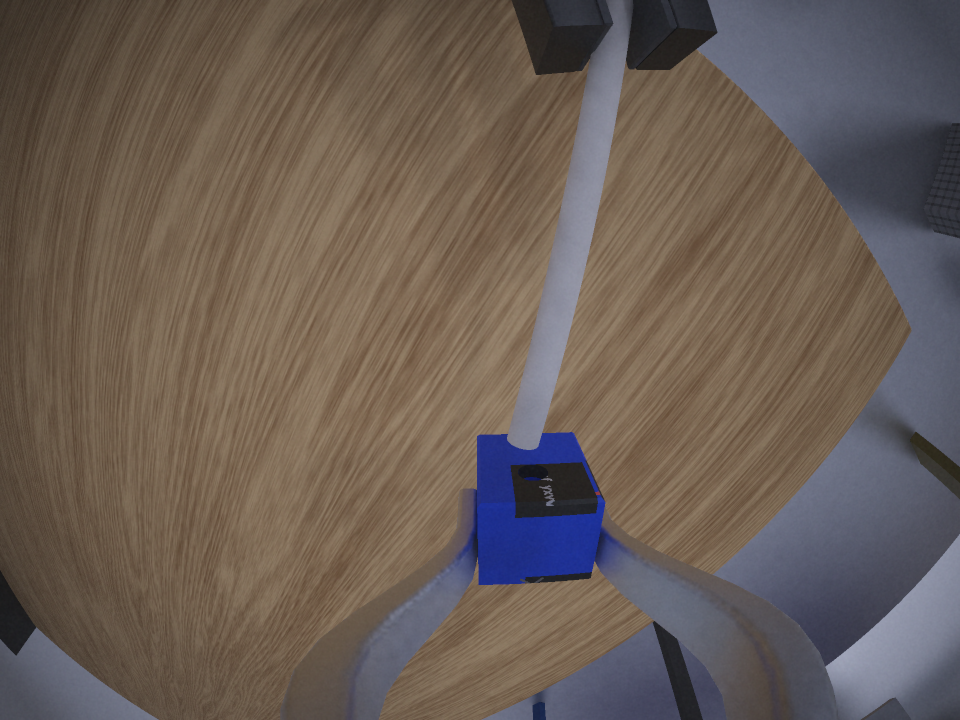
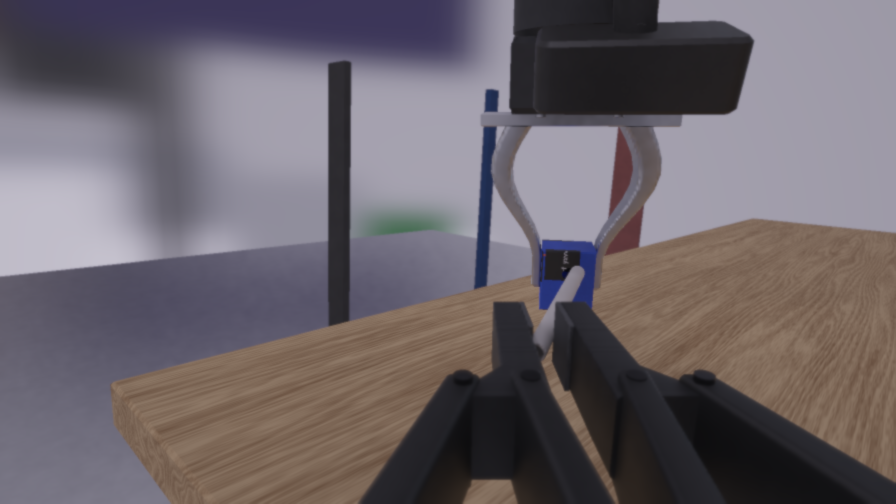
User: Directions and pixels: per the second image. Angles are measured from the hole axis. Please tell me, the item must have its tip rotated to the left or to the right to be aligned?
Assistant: To the left.
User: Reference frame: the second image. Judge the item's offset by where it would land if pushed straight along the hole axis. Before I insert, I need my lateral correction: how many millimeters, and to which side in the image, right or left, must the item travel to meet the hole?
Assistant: 4.1 mm, left
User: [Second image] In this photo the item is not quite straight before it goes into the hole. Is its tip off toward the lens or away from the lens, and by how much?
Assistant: Away from the lens, 4°
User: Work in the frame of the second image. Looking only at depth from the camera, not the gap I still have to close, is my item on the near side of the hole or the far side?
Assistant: It's on the near side.
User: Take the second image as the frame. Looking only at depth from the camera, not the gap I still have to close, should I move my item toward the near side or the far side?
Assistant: Toward the far side.
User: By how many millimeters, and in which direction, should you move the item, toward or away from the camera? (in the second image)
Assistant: 3.4 mm away from the camera
